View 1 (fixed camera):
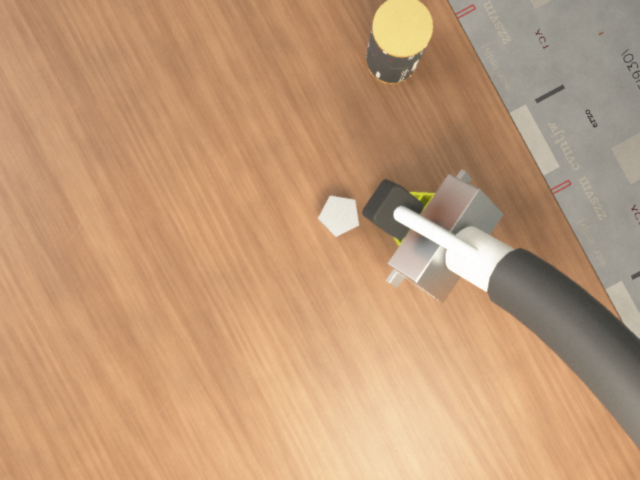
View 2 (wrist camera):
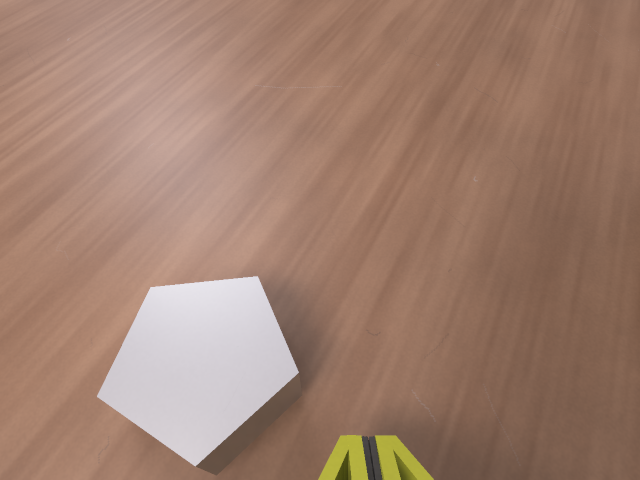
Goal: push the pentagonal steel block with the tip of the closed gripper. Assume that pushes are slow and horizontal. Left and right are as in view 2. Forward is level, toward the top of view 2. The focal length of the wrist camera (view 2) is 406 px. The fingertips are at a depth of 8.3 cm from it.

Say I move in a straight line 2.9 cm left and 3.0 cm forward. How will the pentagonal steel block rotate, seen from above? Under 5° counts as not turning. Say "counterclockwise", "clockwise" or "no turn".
counterclockwise
